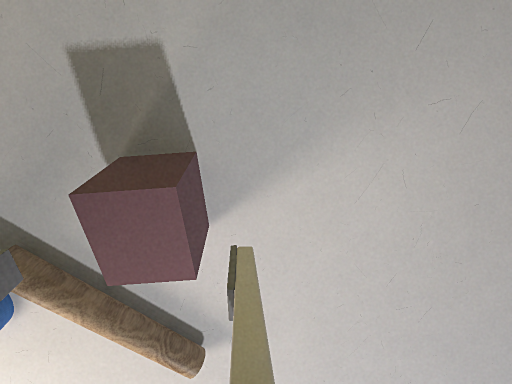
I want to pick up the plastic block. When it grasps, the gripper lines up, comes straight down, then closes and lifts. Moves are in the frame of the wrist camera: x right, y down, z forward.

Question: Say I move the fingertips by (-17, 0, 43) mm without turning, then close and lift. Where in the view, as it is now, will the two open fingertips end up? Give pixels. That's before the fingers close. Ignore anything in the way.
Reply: (59, 242) and (209, 240)

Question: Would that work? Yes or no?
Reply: No
